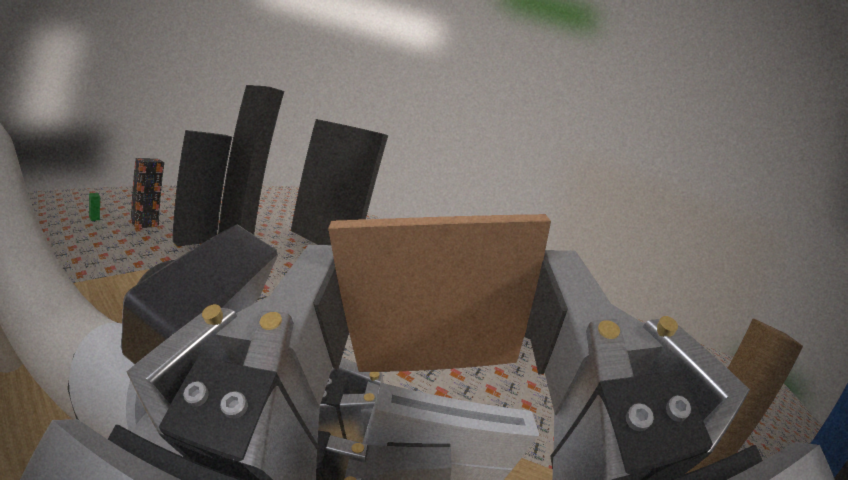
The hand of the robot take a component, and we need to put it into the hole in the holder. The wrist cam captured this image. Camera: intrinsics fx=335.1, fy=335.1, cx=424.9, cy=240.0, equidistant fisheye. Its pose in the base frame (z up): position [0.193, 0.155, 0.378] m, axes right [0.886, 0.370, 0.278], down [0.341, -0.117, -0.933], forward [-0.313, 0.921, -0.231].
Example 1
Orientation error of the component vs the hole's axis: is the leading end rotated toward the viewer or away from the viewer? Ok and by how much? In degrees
19 degrees away

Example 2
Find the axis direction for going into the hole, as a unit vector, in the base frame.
[-0.03, 0.06, -1.00]
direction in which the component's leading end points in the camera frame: [0.01, 0.85, 0.52]

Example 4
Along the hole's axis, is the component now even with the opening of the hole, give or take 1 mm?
no
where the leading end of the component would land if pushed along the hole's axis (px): [421, 406]

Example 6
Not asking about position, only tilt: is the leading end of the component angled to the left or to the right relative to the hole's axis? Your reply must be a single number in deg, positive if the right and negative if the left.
+10

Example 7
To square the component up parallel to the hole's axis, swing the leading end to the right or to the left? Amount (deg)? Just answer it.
10 degrees left
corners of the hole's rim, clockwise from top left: [392, 394], [523, 418], [525, 425], [391, 402]

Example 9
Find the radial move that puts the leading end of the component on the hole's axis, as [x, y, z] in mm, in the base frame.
[13.6, 6.4, 0.0]
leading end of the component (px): [438, 365]
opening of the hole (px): [461, 413]
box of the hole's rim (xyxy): [391, 394, 525, 425]

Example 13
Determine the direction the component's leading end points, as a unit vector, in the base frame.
[0.14, 0.38, -0.91]
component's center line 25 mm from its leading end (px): [440, 310]

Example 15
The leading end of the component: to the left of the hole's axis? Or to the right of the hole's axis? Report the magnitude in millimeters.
14 mm left

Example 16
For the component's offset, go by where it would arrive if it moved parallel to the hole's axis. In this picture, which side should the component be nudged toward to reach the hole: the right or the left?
It should be nudged toward the right.
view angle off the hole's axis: 48 degrees

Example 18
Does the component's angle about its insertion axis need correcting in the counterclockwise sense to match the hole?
No.

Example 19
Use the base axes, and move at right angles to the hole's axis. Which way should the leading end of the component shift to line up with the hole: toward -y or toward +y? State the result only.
+y

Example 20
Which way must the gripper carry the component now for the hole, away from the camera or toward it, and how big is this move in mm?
Away from the camera, 5 mm.

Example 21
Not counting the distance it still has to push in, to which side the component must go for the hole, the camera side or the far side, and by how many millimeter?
To the far side, 5 mm.
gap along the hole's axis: 20 mm

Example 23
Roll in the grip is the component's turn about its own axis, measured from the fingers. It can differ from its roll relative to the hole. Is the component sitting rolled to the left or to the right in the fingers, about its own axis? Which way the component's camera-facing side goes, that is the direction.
right
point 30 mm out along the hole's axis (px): [493, 350]
